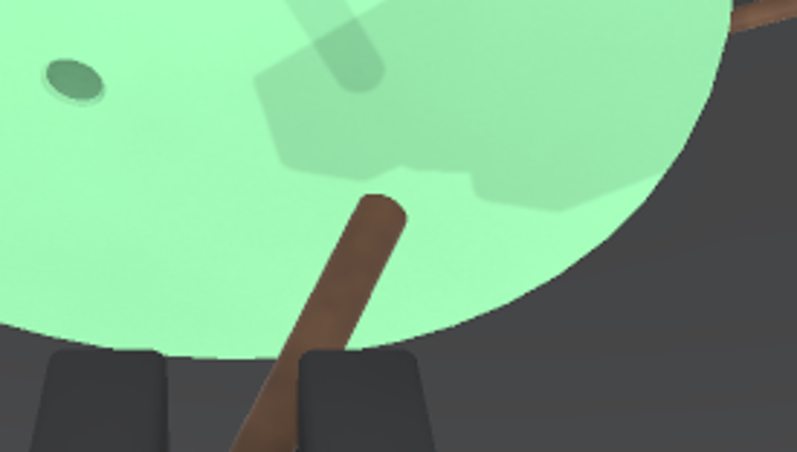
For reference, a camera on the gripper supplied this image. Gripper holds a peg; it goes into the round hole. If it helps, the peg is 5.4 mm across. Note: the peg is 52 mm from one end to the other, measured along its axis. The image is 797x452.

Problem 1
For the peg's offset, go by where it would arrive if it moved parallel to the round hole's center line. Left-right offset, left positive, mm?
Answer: -34.7 mm
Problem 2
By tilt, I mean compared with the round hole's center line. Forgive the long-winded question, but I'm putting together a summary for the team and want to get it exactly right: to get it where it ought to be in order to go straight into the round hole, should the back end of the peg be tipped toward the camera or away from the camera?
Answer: Toward
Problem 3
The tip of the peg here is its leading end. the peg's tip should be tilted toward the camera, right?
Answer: no
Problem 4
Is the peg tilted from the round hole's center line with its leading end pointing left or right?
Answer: right
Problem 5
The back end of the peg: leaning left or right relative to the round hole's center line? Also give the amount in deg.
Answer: left, 13°
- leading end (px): (383, 210)
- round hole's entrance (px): (73, 83)
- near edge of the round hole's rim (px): (75, 63)
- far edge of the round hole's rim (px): (70, 101)
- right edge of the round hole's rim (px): (101, 90)
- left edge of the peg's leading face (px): (359, 198)
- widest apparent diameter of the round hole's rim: 58 px
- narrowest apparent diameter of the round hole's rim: 37 px
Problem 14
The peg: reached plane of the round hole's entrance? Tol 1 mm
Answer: no
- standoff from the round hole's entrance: 7.9 mm
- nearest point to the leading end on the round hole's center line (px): (53, 139)
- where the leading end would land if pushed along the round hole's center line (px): (394, 151)
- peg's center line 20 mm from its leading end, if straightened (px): (353, 373)
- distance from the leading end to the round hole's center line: 34.8 mm
